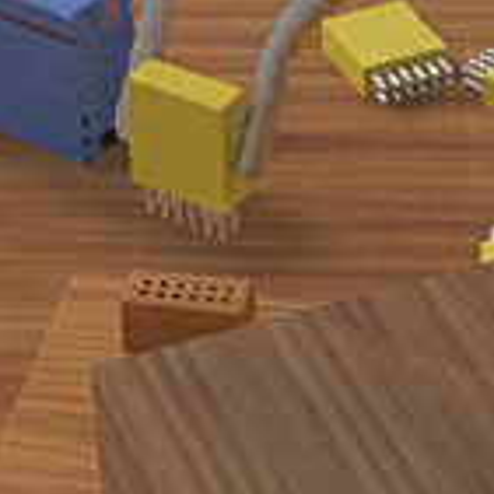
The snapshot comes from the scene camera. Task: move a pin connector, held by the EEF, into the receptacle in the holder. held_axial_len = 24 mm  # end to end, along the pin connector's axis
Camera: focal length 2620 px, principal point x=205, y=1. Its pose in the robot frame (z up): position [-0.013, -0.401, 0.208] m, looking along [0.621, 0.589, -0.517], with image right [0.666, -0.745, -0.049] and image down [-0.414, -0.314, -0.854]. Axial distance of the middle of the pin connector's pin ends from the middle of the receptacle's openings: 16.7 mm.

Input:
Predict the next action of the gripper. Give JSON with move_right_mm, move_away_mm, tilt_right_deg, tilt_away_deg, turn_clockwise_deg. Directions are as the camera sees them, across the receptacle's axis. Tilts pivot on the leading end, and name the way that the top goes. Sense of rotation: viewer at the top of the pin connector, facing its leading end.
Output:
{"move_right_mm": -1.3, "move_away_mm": 4.8, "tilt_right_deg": -1, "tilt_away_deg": 1, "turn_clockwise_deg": -21}
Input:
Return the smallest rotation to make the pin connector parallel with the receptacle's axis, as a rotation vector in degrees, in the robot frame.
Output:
[-1, 0, 0]
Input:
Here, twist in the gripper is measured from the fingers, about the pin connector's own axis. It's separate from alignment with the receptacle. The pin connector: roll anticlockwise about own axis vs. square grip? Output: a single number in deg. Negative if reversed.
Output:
-1
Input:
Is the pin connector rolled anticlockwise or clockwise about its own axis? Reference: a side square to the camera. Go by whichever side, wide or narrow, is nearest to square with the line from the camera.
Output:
Clockwise
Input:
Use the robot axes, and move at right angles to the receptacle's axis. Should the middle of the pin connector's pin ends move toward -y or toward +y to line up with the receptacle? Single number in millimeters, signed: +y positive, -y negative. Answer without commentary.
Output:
4
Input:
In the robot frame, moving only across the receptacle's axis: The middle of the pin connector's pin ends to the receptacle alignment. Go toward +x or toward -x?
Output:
+x
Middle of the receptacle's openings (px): x=187, y=291
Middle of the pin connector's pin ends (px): x=191, y=219
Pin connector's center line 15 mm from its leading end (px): x=187, y=134
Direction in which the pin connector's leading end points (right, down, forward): [0.03, 0.85, 0.53]
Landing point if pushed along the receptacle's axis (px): x=196, y=310
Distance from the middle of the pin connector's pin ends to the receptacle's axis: 5 mm
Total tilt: 1°
